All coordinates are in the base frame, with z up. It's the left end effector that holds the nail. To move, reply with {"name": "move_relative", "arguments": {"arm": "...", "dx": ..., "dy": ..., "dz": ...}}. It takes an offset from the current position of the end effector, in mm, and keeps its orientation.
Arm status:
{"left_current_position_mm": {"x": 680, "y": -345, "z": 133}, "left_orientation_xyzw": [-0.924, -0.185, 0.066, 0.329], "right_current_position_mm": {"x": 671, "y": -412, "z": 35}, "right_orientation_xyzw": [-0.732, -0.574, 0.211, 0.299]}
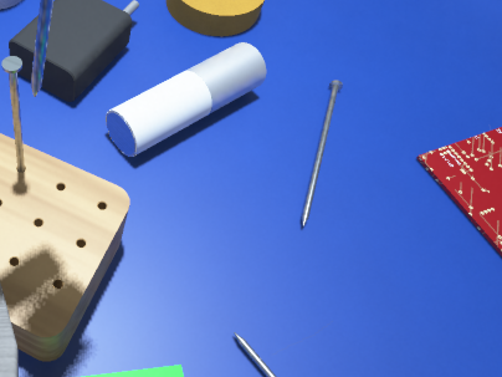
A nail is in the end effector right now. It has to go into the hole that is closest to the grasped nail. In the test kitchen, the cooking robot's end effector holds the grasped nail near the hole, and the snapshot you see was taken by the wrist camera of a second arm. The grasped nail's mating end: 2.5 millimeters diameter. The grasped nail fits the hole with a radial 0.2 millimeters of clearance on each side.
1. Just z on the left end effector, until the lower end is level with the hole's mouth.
{"name": "move_relative", "arguments": {"arm": "left", "dx": 0, "dy": 0, "dz": -62}}
